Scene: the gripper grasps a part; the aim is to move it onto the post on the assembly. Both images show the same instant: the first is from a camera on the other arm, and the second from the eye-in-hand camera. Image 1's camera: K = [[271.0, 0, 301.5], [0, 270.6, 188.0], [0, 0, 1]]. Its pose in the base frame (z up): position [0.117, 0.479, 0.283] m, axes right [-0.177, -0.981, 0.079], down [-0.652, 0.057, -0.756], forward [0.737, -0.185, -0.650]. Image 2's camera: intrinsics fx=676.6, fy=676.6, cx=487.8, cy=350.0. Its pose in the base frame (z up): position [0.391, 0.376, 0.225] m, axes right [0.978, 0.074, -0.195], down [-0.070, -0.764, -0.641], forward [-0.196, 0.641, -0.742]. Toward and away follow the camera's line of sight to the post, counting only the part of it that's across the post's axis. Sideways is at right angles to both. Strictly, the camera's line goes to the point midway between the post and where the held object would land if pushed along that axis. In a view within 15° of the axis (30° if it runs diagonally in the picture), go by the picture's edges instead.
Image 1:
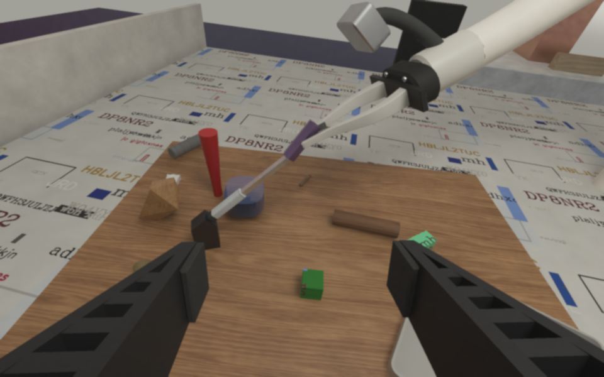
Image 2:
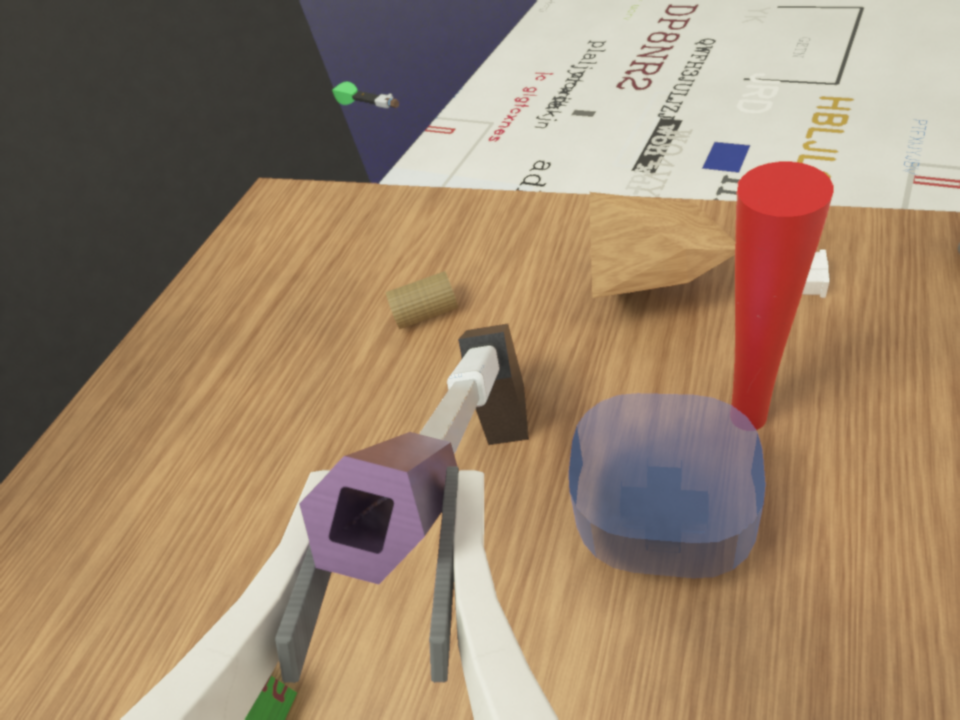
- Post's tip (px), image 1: [286, 158]
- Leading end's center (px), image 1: [288, 157]
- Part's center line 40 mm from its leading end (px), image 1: [312, 127]
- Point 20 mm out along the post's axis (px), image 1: [301, 146]
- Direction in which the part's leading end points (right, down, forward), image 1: [-0.63, 0.72, 0.30]
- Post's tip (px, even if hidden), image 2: [424, 467]
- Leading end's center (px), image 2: [421, 472]
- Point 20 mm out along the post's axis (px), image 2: [400, 510]
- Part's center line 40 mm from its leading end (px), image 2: [370, 512]
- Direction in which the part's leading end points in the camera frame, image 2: [0.06, 0.05, 1.00]
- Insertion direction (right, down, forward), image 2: [0.10, -0.17, 0.98]
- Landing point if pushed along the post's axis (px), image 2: [424, 468]
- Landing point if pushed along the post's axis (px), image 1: [286, 158]
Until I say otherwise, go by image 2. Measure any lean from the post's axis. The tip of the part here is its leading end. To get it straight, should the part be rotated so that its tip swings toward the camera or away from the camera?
Toward the camera
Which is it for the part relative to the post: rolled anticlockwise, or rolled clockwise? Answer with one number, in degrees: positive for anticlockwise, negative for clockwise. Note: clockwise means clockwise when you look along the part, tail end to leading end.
-23
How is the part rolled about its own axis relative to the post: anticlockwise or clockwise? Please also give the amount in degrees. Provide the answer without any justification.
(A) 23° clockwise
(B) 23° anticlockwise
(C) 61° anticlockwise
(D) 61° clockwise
A
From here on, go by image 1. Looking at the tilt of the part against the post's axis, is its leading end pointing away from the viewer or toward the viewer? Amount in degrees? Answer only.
Away, 4°
